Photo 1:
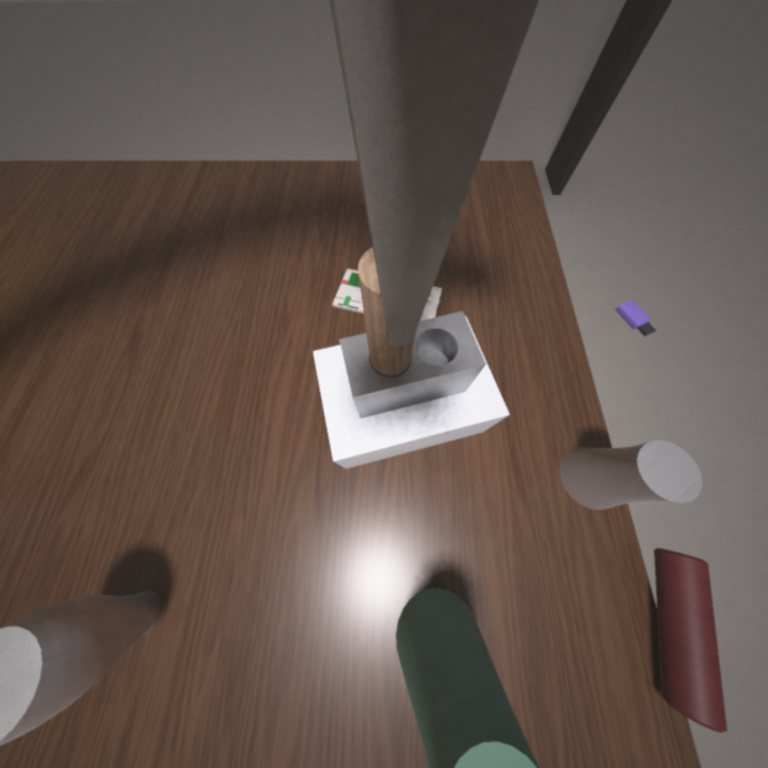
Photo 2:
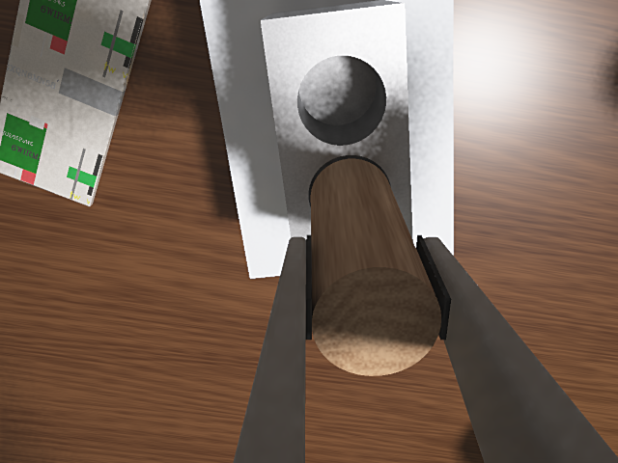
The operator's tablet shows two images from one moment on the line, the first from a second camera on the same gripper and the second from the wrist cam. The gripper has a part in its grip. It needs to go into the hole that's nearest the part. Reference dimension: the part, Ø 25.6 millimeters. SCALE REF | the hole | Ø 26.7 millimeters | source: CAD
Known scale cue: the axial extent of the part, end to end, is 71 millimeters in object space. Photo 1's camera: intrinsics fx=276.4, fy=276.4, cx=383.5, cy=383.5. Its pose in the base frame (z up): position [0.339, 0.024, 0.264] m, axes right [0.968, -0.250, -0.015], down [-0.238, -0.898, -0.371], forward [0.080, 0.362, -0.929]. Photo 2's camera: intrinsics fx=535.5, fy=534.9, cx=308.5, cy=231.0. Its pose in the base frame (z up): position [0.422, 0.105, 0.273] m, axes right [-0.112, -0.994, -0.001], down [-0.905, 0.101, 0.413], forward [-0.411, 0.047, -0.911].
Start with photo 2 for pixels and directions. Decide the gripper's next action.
It's lined up and straight, so slide it straight in.

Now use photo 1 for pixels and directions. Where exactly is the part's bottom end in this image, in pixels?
[390, 356]

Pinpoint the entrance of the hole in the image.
[390, 357]

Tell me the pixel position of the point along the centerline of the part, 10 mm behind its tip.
[390, 347]

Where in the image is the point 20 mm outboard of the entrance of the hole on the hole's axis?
[390, 340]

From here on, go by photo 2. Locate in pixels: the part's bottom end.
[350, 197]

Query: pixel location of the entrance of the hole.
[349, 195]

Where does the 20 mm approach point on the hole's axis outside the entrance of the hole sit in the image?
[354, 219]

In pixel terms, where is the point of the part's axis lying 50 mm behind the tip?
[366, 273]

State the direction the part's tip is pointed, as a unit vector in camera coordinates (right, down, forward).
[0.00, -0.41, 0.91]

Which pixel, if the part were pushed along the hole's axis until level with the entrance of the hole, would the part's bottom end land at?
[350, 195]

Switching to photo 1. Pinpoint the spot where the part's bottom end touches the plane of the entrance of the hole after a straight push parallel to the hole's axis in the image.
[390, 357]

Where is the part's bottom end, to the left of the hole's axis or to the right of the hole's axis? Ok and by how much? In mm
0.0 mm
